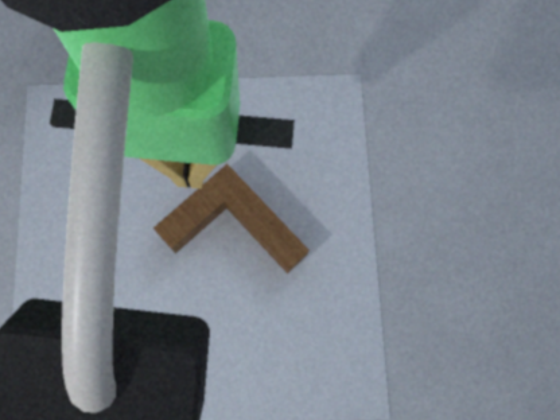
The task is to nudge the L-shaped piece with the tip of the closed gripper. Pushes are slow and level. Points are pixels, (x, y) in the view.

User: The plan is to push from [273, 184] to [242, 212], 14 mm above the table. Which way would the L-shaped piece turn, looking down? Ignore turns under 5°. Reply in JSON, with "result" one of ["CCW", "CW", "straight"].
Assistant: {"result": "straight"}
